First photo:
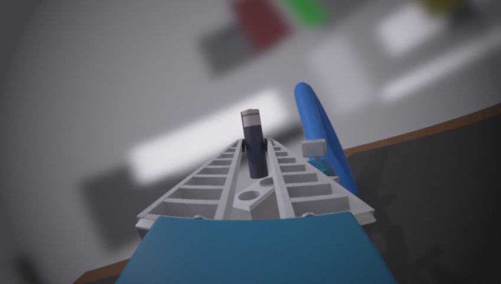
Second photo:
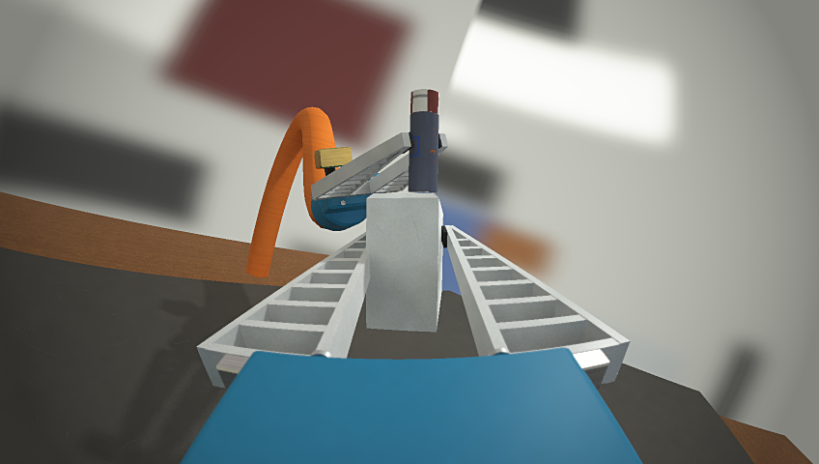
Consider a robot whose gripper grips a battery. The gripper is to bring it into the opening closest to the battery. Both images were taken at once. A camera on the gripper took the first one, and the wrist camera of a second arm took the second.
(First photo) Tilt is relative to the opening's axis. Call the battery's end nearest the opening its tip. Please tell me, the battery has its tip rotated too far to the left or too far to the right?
Too far to the left.
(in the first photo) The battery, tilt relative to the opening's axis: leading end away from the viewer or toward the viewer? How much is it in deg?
toward, 6°
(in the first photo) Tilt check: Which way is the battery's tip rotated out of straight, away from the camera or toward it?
The tip is rotated 6° toward the camera.
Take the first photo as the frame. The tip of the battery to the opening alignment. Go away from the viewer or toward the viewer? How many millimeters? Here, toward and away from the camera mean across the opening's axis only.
away, 4.8 mm
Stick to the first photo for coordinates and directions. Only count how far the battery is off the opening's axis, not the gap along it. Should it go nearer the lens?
No
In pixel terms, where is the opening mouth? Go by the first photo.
(269, 180)
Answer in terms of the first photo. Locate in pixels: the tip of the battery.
(259, 176)
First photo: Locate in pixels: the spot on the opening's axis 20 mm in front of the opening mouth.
(266, 161)
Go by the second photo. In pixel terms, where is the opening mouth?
(413, 203)
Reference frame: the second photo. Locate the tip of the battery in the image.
(422, 192)
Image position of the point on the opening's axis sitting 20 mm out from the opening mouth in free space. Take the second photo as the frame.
(414, 170)
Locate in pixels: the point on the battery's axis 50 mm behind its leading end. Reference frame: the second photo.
(424, 115)
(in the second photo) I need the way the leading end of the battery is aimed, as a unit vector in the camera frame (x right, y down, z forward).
[-0.03, 0.99, 0.11]
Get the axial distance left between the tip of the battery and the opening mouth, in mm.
7.8 mm
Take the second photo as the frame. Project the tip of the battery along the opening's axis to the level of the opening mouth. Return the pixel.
(422, 204)
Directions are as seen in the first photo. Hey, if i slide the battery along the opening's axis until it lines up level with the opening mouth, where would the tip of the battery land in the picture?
(260, 183)
